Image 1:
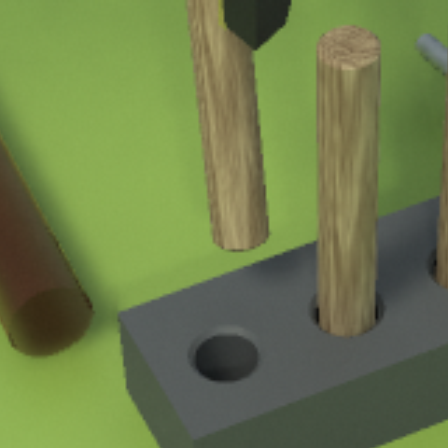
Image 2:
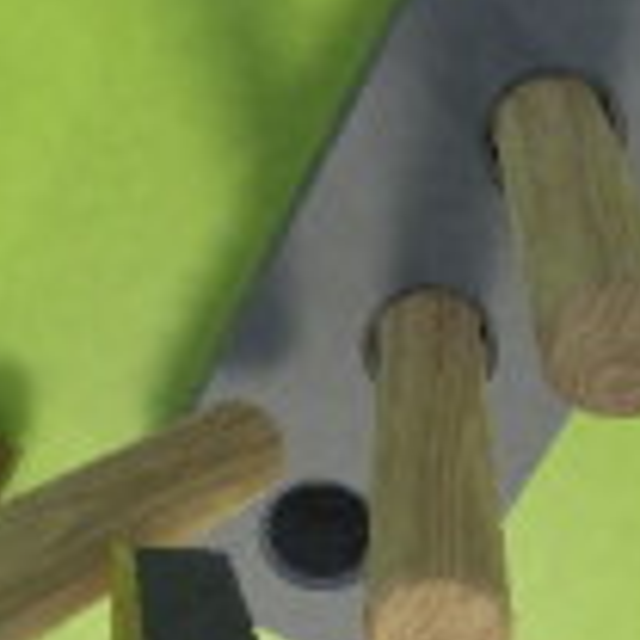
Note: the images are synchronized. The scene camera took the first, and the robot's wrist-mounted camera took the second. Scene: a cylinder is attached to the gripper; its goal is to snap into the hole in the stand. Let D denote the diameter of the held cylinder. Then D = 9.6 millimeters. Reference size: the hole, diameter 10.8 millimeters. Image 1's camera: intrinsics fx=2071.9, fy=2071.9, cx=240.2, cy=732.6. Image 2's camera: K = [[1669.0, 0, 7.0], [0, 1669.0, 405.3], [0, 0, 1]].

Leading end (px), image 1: (241, 240)
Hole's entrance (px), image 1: (226, 353)
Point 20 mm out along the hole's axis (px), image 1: (220, 267)
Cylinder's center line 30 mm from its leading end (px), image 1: (223, 65)
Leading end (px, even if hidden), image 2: (236, 449)
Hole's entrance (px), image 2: (320, 535)
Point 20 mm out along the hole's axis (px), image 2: (309, 633)
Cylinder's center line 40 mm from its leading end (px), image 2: (54, 551)
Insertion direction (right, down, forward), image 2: [0.22, -0.37, 0.90]
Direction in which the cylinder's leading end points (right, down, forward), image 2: [0.45, -0.16, 0.88]
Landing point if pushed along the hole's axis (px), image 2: (247, 406)
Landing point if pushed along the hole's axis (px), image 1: (243, 286)

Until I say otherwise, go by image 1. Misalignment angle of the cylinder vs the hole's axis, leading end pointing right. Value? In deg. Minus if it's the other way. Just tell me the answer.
2.5

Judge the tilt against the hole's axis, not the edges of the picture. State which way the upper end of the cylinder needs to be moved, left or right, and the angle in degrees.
Right, 2.5 degrees

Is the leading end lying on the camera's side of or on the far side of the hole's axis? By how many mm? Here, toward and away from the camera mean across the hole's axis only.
Far side, 15.2 mm

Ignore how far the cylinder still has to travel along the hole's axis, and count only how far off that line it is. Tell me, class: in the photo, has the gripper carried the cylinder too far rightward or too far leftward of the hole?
It has carried it too far rightward.

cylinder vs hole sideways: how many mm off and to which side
3.6 mm, right

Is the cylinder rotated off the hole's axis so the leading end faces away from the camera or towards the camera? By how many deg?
Towards, 18.0°

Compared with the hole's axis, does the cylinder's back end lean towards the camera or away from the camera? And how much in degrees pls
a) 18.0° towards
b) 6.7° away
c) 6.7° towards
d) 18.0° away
d
